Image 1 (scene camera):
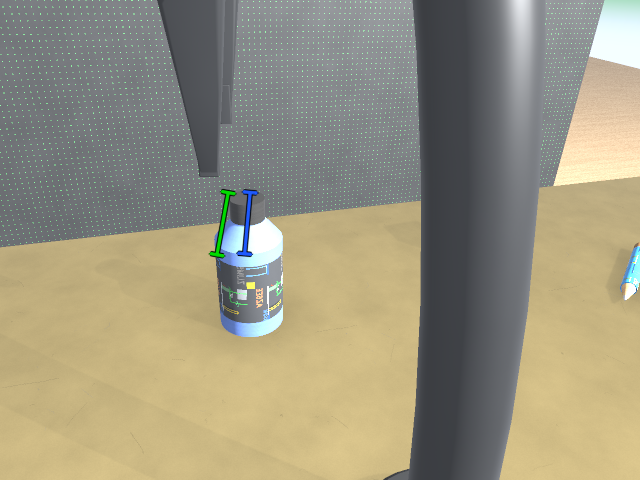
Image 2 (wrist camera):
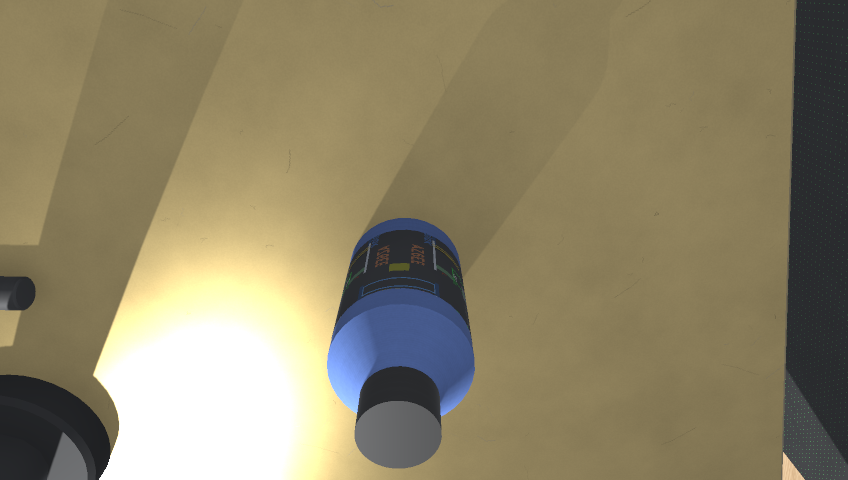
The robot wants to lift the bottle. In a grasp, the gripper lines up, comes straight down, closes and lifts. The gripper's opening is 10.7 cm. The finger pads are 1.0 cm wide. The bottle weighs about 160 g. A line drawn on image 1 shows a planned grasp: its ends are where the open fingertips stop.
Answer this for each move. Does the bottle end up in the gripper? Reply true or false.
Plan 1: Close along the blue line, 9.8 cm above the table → true
